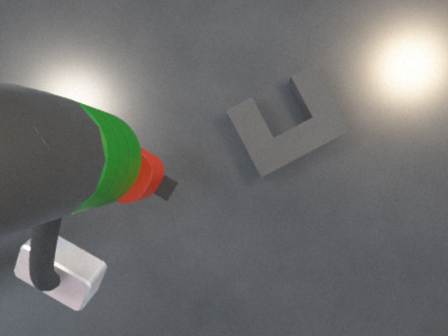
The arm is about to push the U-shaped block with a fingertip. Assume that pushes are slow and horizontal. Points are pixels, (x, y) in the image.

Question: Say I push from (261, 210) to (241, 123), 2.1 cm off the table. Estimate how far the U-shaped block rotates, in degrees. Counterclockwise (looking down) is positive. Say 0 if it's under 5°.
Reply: -10
